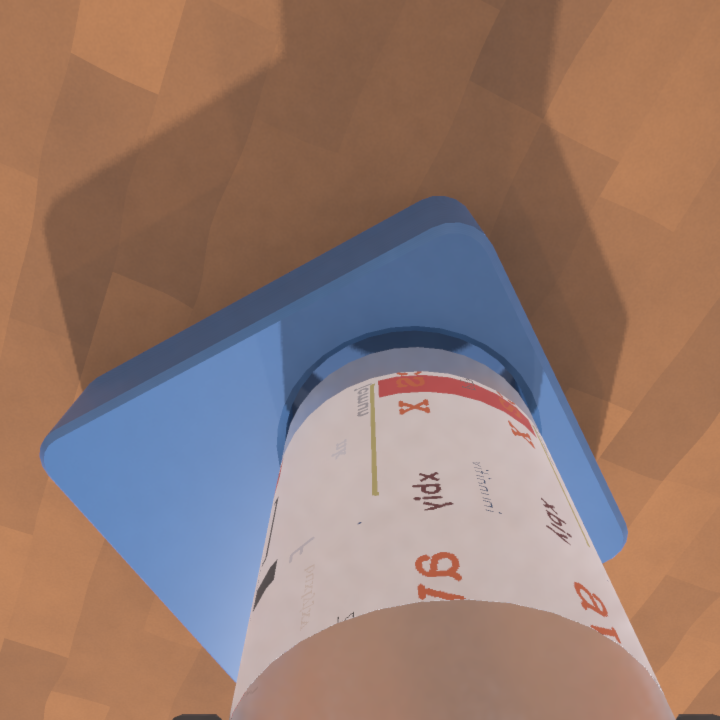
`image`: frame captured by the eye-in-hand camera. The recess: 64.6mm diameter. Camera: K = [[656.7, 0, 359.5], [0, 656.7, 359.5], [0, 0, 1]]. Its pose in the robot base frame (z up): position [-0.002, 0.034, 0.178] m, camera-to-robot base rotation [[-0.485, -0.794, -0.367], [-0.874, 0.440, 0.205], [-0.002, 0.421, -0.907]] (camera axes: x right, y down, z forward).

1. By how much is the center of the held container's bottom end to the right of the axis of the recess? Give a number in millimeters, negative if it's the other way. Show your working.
Leading end at (410, 459), recess at (409, 448)
Gap along the axis ≈ 5.7 mm
Pushed straight in, it lands at (409, 447)
Its miss has a component of 0.3 px right
Scale that way ≈ 3.87 px/mm
Offset = 0.3 / 3.87 = 0.1 mm
Answer: 0.1

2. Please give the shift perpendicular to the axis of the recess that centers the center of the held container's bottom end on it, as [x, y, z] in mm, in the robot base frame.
[-0.5, 0.3, 0.0]

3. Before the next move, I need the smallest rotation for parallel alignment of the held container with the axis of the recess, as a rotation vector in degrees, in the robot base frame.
[0, 0, 0]

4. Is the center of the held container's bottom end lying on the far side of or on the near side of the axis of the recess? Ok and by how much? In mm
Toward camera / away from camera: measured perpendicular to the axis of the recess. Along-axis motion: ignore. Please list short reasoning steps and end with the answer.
Leading end at (410, 459), recess at (409, 448)
Gap along the axis ≈ 5.7 mm
Pushed straight in, it lands at (409, 447)
Its miss has a component of 1.7 px to the near side
Scale that way ≈ 3.28 px/mm
Offset = 1.7 / 3.28 = 0.5 mm
Answer: Near side, 0.5 mm

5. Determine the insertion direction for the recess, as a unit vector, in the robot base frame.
[0.00, 0.00, -1.00]
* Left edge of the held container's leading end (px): (294, 472)
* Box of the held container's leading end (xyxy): [293, 352, 528, 551]
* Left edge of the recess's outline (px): (286, 462)
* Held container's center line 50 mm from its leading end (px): (428, 611)
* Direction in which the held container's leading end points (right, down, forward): [0.00, -0.42, 0.91]
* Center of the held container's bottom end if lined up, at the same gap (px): (410, 461)
